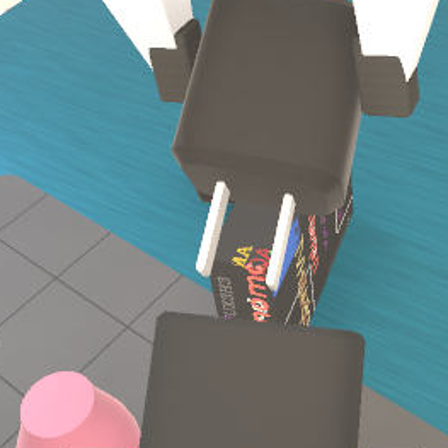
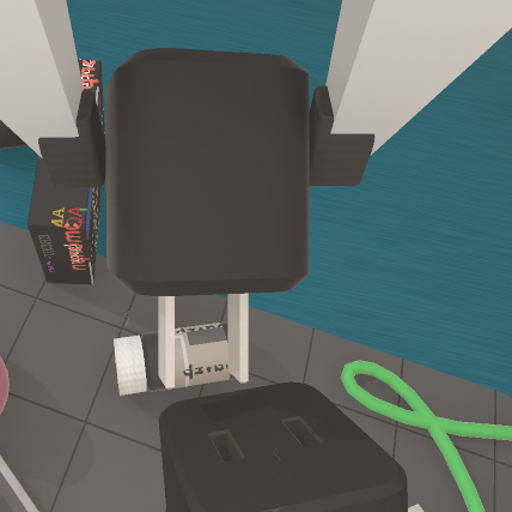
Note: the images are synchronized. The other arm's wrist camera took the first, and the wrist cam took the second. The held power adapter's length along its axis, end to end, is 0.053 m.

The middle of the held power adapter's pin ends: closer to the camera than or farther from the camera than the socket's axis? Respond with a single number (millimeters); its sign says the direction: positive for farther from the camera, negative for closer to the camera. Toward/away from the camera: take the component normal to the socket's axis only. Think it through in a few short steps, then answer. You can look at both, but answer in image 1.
Image 1: tip at [236, 280], socket at [264, 322]
Image 2: tip at [202, 380], socket at [263, 437]
Let g be the gap along the axis, d the offset away from image 1's camera, and s the offset to the right in image 1
s ≈ -5.5 mm
In image 1 it looks 6.6 mm out along the axis: 1.0 g - 0.01 d = 6.6
In image 2 it looks -9.8 mm across the axis (right is positive): -0.49 d + 0.87 s = -9.8
Solving: g = 6.7 mm, d = 10.2 mm
So: 10.2

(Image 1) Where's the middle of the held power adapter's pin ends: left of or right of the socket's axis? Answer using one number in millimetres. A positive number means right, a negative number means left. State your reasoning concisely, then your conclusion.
Tip at [236, 280], socket at [264, 322]
Gap along the axis ≈ 6.8 mm
Pushed straight in, it lands at [231, 319]
Its miss has a component of 32.5 px left
Scale that way ≈ 5.87 px/mm
Offset = 32.5 / 5.87 = 5.5 mm
So: -5.5

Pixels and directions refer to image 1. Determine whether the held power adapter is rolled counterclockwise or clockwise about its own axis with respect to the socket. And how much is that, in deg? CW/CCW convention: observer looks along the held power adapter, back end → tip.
1° counterclockwise

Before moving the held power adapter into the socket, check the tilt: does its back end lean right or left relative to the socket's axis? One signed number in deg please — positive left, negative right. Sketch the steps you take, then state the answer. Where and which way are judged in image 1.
Tip at [236, 280]
50 mm back along its center line: [293, 31]
If it were straight, that would be at [266, 19]
The difference has a component of 28.7 px right
At about 5.09 px/mm, that's 28.7 / 5.09 = 5.6 mm
Its back end leans asin(5.6 / 50) = 6° that way, so its tip points left
So: -6

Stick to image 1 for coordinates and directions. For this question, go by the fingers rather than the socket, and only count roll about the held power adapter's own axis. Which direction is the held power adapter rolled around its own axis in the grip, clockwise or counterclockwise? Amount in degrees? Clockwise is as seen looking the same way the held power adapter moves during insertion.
16° counterclockwise

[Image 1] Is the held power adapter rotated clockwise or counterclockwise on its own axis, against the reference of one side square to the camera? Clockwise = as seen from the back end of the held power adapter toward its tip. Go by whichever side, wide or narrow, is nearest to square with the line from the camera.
clockwise

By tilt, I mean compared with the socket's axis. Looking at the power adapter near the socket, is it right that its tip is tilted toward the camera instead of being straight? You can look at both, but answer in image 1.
Yes

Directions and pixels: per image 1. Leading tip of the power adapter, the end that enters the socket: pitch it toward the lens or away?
Away
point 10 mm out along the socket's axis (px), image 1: [270, 261]
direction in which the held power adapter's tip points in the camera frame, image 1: [-0.21, 0.92, -0.34]
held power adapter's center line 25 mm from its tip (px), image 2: [202, 234]
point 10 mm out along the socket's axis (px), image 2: [260, 377]
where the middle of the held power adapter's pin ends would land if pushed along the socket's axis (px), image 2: [205, 417]
